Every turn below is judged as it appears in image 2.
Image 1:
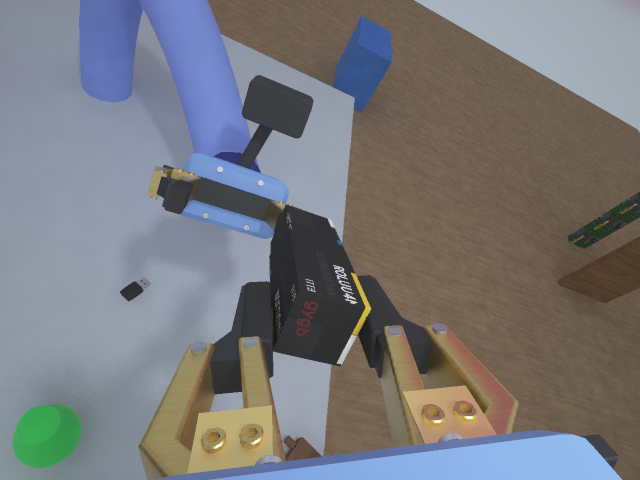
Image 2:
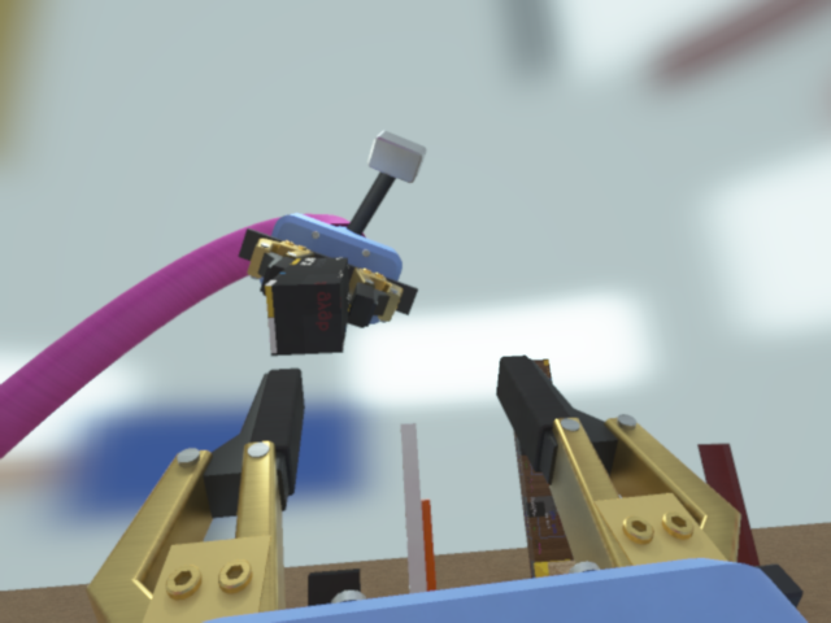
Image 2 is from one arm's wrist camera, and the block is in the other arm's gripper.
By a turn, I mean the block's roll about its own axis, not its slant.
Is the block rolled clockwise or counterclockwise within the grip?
Counterclockwise
